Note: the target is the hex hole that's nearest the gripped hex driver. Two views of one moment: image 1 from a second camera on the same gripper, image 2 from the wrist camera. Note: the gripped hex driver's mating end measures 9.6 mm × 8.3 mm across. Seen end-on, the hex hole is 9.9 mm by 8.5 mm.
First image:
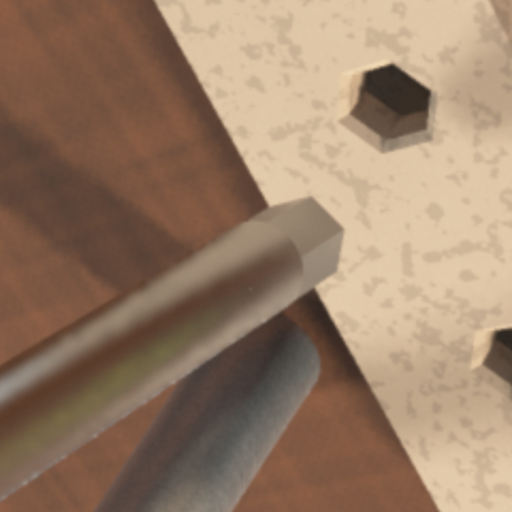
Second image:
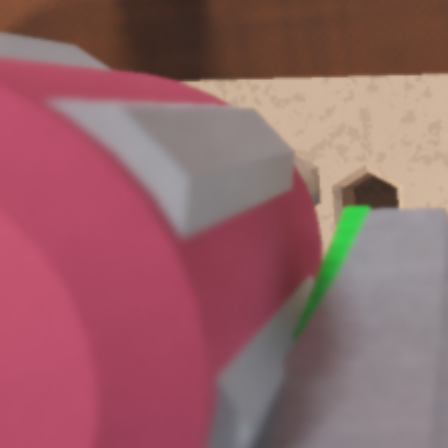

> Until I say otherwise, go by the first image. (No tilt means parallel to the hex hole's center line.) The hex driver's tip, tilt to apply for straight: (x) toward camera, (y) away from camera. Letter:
x
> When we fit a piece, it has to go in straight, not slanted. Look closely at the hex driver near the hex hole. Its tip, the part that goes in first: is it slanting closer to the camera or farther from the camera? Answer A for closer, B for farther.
B
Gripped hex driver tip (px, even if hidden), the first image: (306, 236)
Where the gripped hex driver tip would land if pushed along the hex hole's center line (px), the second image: (341, 179)
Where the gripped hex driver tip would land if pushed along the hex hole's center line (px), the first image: (368, 144)
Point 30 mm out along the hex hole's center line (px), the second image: (275, 222)
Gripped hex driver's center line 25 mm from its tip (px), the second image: (255, 199)
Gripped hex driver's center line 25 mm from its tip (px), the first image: (181, 316)
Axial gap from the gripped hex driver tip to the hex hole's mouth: 18 mm
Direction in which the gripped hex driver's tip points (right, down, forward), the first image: [0.66, -0.35, 0.67]
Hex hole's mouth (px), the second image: (368, 205)
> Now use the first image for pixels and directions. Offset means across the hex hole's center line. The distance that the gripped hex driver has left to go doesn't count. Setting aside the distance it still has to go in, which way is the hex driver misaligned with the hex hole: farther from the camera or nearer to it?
Farther
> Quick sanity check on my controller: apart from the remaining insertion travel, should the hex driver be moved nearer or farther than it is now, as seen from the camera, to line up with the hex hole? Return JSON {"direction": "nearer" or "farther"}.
{"direction": "nearer"}
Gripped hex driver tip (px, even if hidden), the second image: (287, 185)
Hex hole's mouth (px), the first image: (386, 107)
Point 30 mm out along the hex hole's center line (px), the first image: (278, 267)
